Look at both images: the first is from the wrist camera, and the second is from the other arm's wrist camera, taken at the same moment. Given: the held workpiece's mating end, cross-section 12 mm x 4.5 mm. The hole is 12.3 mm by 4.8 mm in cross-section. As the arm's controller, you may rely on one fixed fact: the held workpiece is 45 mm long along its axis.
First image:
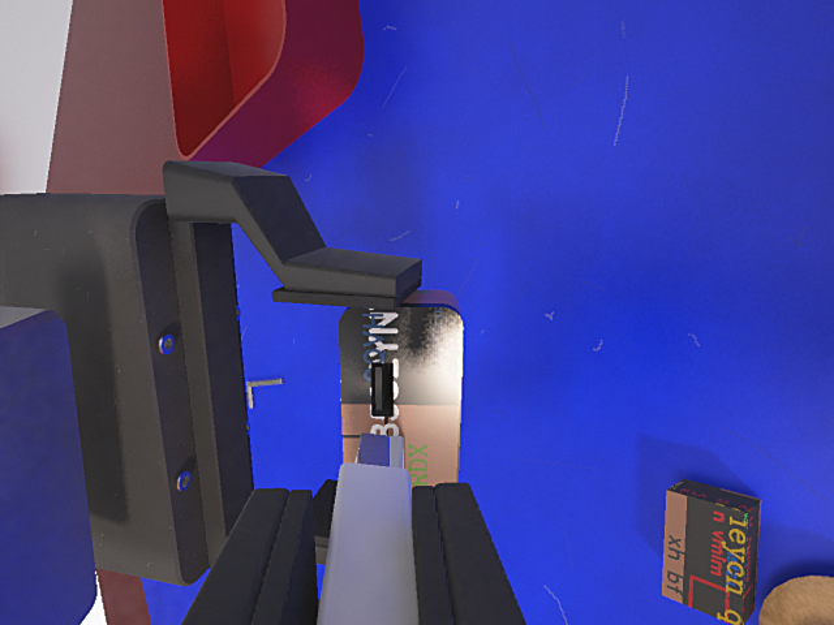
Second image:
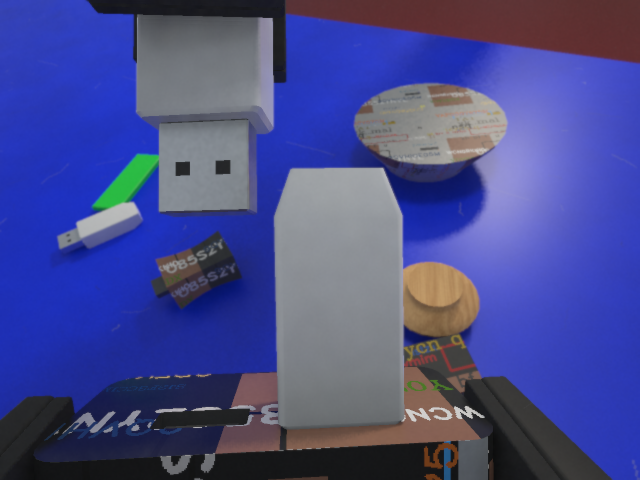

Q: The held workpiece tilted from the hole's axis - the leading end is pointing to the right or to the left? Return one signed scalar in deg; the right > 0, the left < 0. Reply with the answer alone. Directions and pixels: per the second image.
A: -1.5
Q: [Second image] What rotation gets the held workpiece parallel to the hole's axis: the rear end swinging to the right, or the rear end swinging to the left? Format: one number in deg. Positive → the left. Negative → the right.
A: 1.5
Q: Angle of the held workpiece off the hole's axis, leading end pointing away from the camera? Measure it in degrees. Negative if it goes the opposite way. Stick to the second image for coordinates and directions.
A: -4.9
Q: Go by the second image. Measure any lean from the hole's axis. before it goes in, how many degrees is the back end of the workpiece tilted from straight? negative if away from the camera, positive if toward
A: -4.9°
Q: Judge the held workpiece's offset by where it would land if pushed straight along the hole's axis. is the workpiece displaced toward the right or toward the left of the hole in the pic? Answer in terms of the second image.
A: toward the right
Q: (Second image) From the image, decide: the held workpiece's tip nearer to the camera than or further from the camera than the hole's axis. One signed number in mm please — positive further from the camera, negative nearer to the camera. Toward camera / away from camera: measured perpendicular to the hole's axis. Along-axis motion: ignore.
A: 0.3
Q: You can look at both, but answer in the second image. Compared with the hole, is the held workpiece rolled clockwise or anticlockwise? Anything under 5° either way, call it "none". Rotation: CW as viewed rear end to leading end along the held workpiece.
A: clockwise
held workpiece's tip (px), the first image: [370, 466]
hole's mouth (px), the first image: [382, 390]
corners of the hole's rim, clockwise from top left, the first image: [370, 362], [393, 362], [394, 417], [371, 416]
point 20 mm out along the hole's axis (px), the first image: [371, 436]
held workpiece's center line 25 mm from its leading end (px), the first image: [364, 587]
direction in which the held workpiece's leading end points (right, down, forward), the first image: [-0.06, -0.27, 0.96]
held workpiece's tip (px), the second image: [209, 214]
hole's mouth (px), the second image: [202, 418]
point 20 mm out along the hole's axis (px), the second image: [198, 268]
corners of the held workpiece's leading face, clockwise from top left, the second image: [157, 213], [248, 210], [257, 215], [173, 217]
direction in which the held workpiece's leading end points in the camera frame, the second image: [0.02, 1.00, -0.06]
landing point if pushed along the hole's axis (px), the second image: [214, 415]
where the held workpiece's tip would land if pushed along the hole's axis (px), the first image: [385, 396]
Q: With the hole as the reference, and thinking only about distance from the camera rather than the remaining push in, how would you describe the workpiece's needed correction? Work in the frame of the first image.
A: Closer to the camera
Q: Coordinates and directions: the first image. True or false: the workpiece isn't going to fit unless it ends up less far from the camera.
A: True
